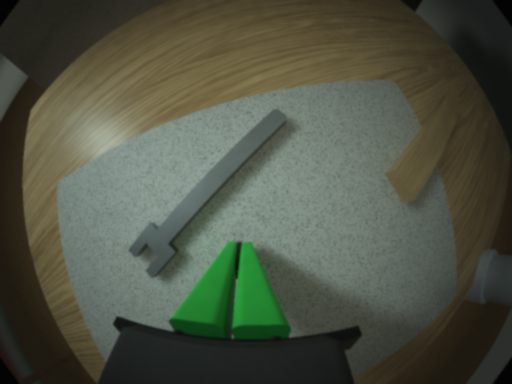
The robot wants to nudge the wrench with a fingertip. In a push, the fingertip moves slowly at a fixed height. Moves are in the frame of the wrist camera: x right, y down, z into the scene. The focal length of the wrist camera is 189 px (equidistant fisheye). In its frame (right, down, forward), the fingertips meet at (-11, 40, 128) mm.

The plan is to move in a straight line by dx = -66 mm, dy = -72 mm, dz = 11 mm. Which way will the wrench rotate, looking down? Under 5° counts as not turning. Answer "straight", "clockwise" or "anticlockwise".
clockwise
